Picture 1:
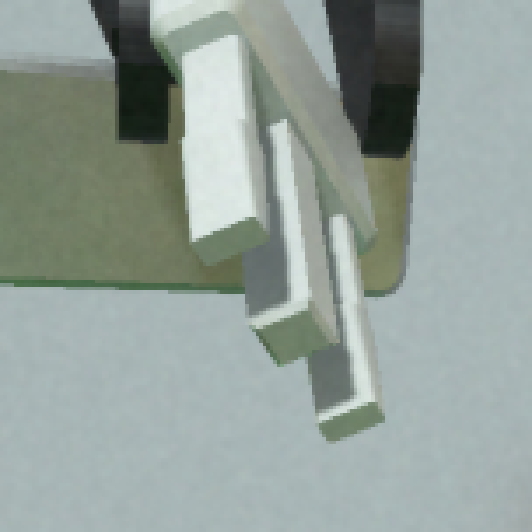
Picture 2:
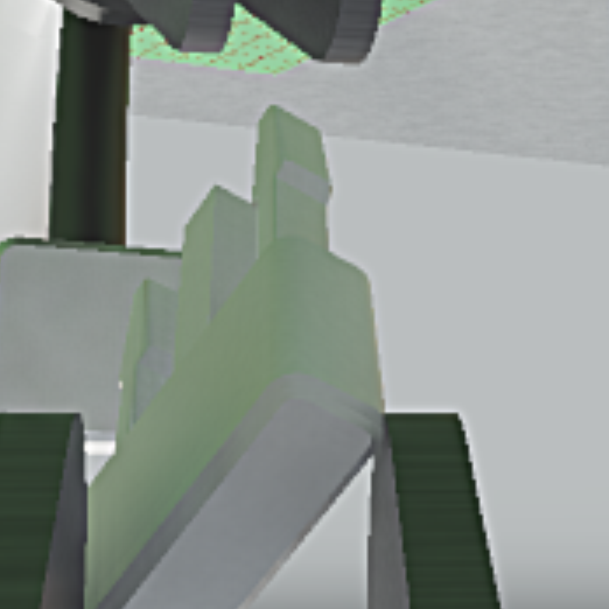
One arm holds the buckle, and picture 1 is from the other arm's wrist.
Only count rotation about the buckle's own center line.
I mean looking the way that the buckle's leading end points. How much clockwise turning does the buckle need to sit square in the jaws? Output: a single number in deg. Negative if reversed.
-31

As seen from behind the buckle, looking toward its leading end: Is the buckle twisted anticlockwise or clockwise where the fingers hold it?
Clockwise

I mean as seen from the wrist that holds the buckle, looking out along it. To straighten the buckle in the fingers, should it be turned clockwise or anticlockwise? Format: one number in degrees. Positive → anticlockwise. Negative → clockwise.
31

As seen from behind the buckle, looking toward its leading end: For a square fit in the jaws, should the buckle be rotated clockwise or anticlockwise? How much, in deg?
Anticlockwise, 31 degrees
